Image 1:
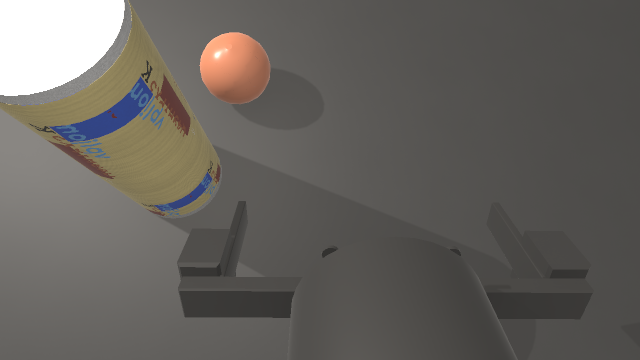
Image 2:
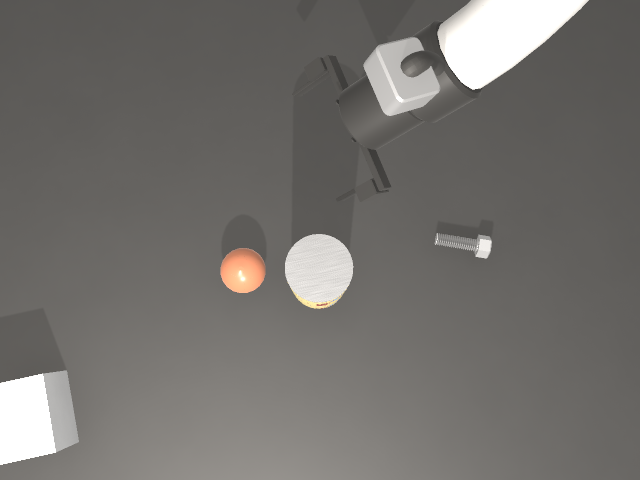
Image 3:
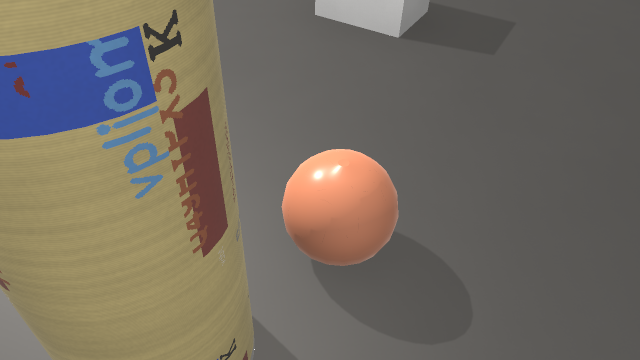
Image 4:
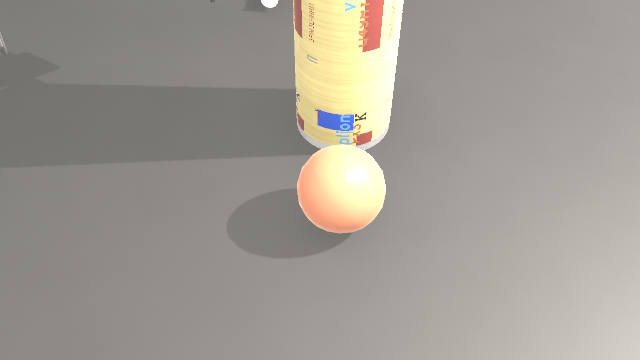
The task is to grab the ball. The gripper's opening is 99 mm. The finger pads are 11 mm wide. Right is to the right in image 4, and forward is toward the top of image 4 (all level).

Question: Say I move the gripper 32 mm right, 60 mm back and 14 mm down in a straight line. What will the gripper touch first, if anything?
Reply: Nothing
